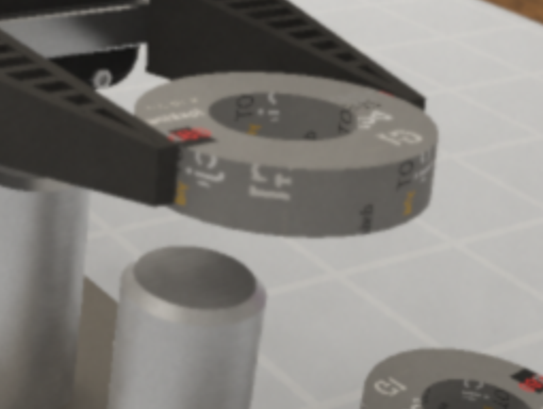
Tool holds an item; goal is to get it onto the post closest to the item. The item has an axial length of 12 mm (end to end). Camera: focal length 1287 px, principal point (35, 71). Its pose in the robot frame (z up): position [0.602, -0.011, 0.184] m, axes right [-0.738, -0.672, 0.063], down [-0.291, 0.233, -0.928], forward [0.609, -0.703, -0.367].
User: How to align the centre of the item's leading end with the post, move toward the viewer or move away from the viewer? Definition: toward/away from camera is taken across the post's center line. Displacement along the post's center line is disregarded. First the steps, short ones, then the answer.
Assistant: Bottom at (278, 178), post at (194, 276)
Gap along the axis ≈ 16.5 mm
Pushed straight on, it lands at (266, 260)
Its miss has a component of 27.2 px away from the viewer
Scale that way ≈ 2.76 px/mm
Offset = 27.2 / 2.76 = 9.9 mm
Answer: Toward
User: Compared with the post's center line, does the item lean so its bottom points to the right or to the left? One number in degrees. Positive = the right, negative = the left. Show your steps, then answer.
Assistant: Bottom at (278, 178)
10 mm back along its center line: (282, 124)
If it were straight, that would be at (285, 126)
The difference has a component of 3.2 px to the left
At about 5.86 px/mm, that's 3.2 / 5.86 = 0.5 mm
Its top leans asin(0.5 / 10) = 3° that way, so its bottom points to the right
Answer: 3
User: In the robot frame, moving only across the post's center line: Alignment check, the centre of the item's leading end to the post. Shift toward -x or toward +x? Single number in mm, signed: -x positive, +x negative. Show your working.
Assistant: Move to the right ≈ -12.1 mm, along [-0.86, -0.51, 0.00]
Move away from the viewer ≈ -9.8 mm, along [0.51, -0.86, 0.00]
x: -12.1 × -0.86 + -9.8 × 0.51 = 5.4 mm
Answer: -5.4
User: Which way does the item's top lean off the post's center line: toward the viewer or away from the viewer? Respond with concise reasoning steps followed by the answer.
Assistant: Bottom at (278, 178)
10 mm back along its center line: (282, 124)
If it were straight, that would be at (285, 126)
The difference has a component of 1.7 px away from the viewer
At about 2.23 px/mm, that's 1.7 / 2.23 = 0.8 mm
Its top leans asin(0.8 / 10) = 5° that way, so its bottom points toward the viewer
Answer: Away
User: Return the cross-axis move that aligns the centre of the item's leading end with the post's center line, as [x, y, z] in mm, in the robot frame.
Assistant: [5.4, 14.6, 0.0]
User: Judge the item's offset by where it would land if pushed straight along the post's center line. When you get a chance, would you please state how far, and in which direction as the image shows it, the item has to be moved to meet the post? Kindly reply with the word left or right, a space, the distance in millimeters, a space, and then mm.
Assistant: left 12.1 mm
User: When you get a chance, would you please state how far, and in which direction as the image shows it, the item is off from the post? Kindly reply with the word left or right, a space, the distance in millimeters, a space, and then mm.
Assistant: right 12.1 mm
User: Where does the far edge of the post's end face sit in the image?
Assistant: (200, 247)
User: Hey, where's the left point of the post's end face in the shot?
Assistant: (133, 266)
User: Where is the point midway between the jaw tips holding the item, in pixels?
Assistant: (298, 149)
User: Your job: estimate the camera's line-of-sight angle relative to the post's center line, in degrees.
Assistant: 60°
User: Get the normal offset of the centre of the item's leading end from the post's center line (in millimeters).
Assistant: 15.6 mm
